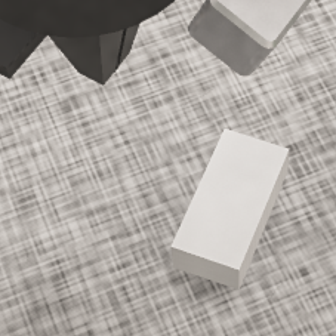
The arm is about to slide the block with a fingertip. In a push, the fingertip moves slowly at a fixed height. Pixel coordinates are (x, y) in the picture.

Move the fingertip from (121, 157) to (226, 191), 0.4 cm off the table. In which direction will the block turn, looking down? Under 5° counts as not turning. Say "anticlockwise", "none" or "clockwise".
clockwise
